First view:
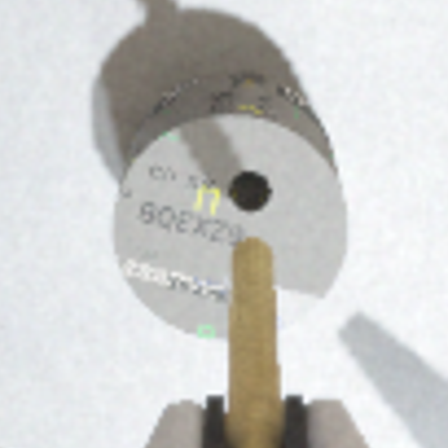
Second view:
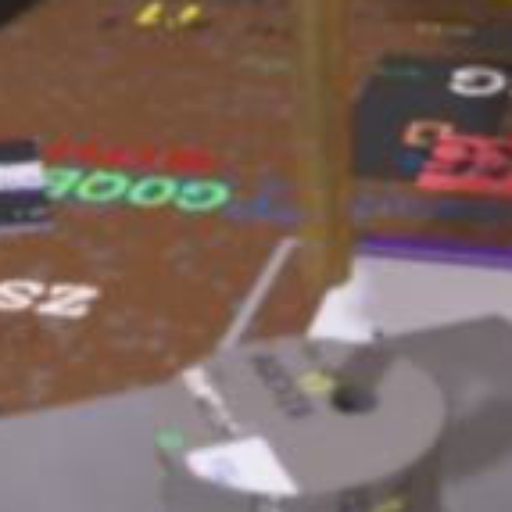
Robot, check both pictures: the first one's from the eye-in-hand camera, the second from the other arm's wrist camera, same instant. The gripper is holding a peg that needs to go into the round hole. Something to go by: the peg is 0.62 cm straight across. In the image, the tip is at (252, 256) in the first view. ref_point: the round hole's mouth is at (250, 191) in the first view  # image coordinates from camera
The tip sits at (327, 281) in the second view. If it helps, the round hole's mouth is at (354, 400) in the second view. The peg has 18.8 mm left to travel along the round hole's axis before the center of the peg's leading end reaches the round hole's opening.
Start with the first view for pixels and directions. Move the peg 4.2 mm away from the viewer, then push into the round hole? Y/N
No. That move goes the wrong way. Shift the peg 4.2 mm toward the viewer. Then guide it straight in.
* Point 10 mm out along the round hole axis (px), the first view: (250, 210)
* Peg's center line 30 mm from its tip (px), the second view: (320, 31)
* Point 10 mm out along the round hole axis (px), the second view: (354, 333)
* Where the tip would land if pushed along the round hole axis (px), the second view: (330, 411)
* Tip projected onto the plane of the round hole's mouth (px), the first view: (250, 217)
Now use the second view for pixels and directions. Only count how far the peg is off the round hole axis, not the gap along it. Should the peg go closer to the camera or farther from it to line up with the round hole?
Farther
